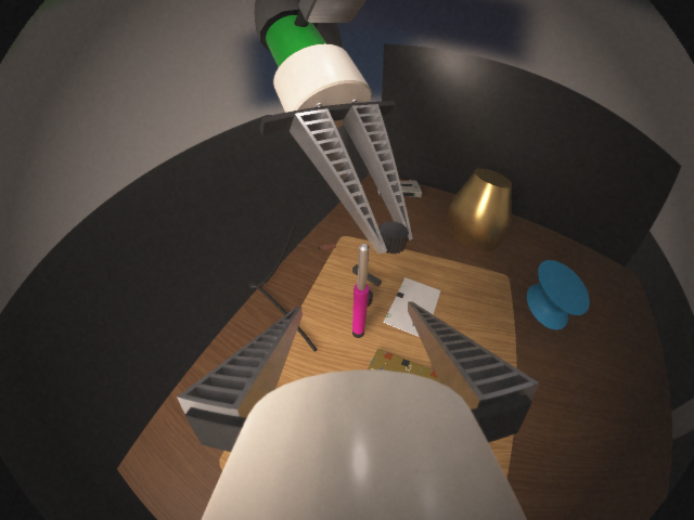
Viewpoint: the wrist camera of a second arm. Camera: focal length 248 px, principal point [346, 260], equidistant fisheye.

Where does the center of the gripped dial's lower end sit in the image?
[391, 244]
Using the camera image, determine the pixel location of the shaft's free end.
[364, 245]
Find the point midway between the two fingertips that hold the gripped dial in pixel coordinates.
[395, 246]
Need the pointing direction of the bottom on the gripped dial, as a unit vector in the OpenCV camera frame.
[-0.02, 0.72, 0.69]
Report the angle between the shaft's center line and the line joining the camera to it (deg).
48.4
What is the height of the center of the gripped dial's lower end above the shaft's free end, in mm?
0.5
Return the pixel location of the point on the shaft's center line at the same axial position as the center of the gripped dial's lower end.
[364, 245]
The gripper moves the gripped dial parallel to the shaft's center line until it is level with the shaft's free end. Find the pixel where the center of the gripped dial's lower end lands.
[391, 244]
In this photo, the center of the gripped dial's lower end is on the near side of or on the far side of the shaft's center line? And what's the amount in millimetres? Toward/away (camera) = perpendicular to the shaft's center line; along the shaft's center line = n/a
4.5 mm to the far side
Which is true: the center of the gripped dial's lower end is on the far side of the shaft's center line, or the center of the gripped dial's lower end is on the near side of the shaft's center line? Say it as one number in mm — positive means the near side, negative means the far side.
-4.5
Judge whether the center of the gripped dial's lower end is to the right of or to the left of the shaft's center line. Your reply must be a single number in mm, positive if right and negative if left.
+21.3
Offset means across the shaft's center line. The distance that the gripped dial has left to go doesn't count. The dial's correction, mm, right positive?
-21.3 mm
